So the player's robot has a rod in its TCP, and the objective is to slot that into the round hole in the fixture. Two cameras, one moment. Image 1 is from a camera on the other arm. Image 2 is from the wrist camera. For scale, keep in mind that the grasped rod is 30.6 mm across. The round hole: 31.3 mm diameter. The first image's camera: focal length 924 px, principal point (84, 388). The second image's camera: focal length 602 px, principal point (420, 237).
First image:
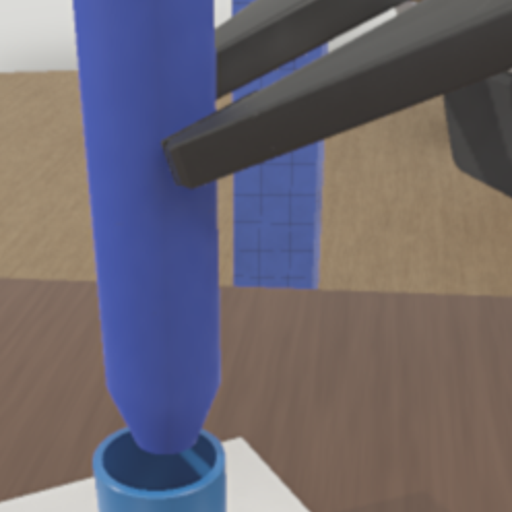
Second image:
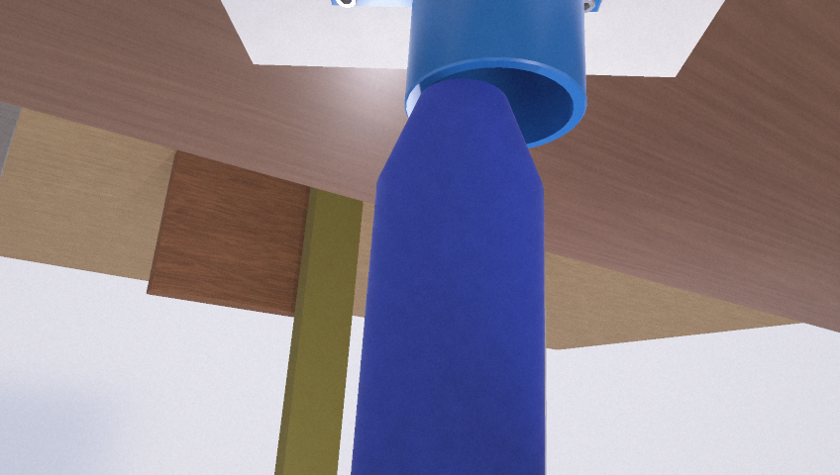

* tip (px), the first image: (166, 436)
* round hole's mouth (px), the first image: (159, 456)
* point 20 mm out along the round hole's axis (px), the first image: (155, 393)
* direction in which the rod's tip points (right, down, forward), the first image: [0.09, 0.86, 0.51]
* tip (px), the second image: (463, 103)
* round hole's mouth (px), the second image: (493, 112)
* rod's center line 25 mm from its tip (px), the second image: (457, 225)
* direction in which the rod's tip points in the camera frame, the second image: [0.06, -0.95, 0.31]
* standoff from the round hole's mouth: 1.2 mm
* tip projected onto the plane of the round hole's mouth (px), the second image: (463, 98)
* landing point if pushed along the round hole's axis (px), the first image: (166, 440)
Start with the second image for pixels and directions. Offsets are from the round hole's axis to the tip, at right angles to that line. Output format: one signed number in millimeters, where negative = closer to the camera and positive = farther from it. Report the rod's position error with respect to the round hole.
-5.1
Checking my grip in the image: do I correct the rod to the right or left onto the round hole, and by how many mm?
Right, 6.1 mm
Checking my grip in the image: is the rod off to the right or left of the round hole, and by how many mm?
Left, 6.1 mm
